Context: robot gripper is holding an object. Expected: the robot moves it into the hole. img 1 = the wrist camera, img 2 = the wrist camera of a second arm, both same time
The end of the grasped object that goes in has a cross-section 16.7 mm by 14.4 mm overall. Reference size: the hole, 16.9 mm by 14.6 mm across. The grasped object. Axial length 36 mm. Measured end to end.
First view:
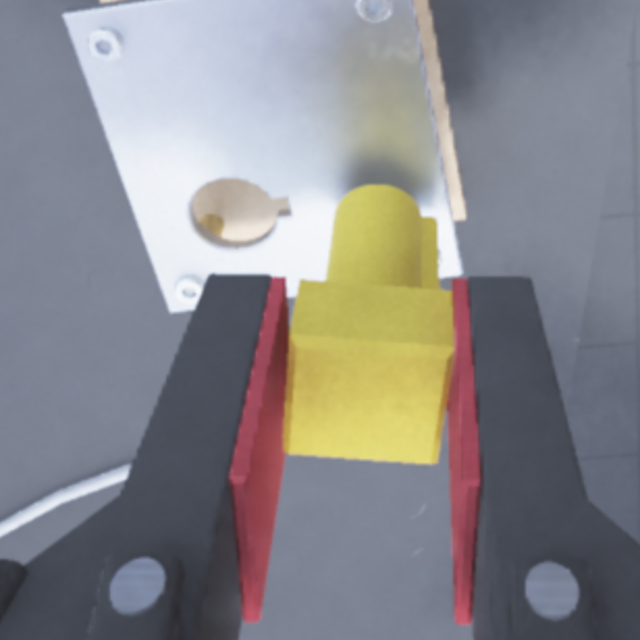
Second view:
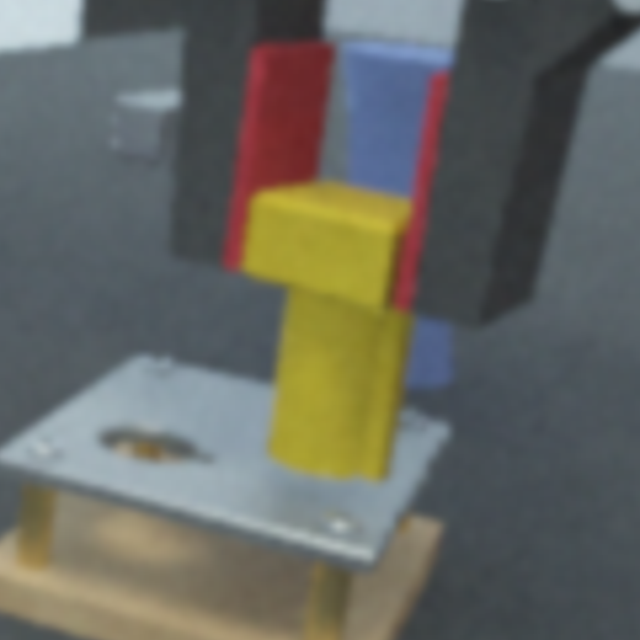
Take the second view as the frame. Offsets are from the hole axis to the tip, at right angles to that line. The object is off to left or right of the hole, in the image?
Right
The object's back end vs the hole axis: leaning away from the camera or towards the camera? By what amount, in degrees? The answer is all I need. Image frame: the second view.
0°
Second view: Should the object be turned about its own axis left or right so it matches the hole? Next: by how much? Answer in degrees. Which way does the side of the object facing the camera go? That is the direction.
15° right
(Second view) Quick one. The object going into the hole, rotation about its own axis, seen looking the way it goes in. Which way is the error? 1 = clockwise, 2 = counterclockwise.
1
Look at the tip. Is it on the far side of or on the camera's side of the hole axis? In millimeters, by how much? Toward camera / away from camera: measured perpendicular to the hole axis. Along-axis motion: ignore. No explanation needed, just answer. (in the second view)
7.4 mm to the camera's side
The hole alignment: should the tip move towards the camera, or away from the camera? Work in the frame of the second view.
away
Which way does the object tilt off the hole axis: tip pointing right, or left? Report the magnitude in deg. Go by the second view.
0°
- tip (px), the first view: (377, 221)
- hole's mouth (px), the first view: (232, 215)
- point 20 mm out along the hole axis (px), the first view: (206, 302)
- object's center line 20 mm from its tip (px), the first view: (371, 312)
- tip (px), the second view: (319, 458)
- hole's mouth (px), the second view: (149, 443)
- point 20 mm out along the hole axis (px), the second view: (166, 310)
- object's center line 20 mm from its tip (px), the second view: (340, 317)
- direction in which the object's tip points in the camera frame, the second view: [-0.09, 0.97, 0.21]
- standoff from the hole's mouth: 4.5 mm
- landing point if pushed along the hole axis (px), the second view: (315, 489)
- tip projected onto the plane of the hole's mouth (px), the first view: (378, 203)
